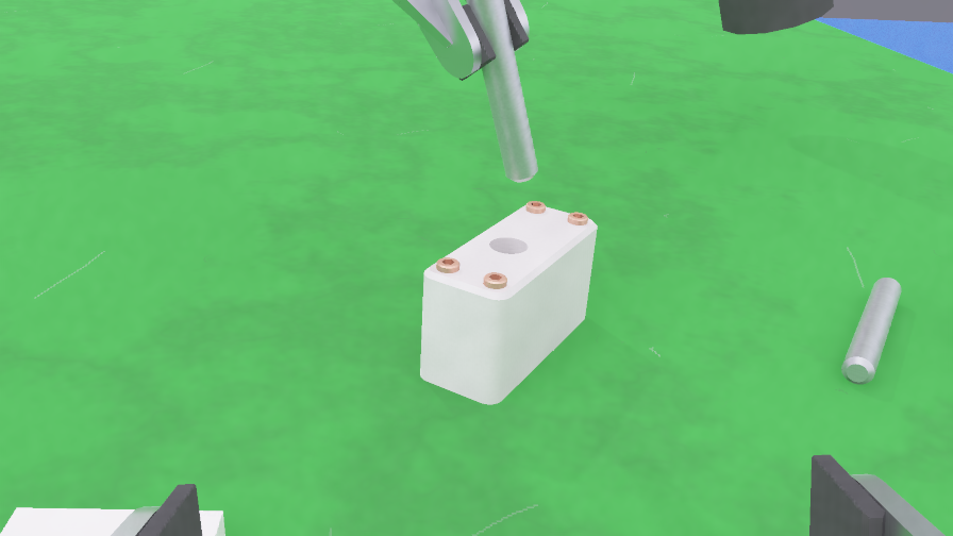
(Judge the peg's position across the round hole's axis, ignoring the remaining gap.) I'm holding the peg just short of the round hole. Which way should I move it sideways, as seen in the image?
Left.

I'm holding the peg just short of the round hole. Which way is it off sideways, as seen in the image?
Right.

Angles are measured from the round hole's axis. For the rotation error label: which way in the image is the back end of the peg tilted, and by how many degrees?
Left, 16°

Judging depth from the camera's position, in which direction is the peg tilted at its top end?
Toward the camera's position

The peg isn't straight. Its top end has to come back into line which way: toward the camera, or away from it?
away
